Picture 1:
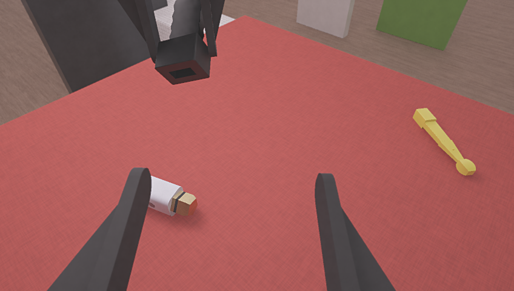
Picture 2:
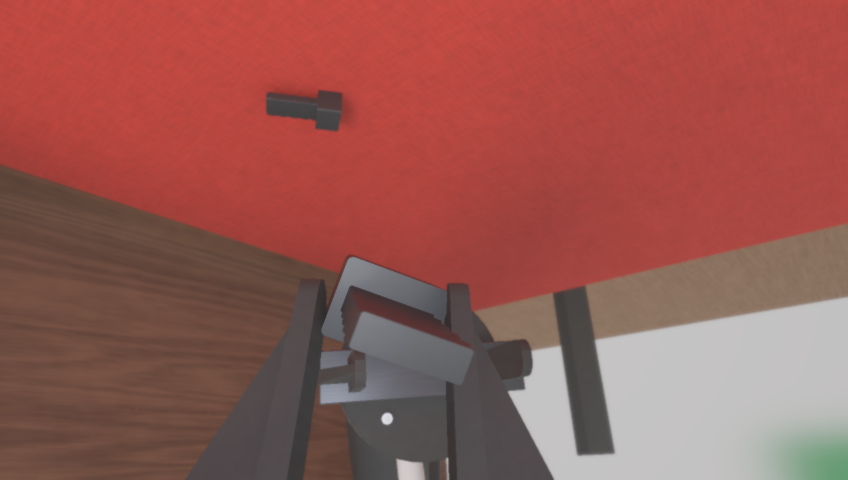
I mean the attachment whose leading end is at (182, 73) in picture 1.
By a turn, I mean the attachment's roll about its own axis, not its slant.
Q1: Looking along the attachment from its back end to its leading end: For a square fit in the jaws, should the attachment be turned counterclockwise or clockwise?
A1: counterclockwise
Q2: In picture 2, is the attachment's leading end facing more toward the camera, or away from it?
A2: away
